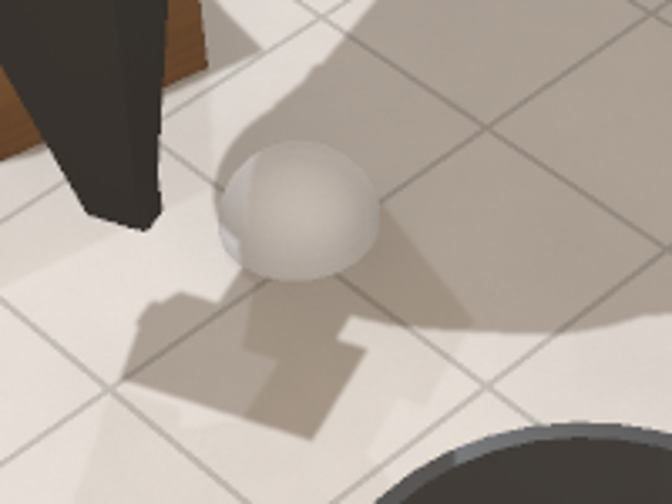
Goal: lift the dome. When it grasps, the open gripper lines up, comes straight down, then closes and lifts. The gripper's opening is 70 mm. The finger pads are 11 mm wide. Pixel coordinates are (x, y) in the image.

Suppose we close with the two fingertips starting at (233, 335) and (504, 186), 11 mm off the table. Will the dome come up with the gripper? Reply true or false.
false
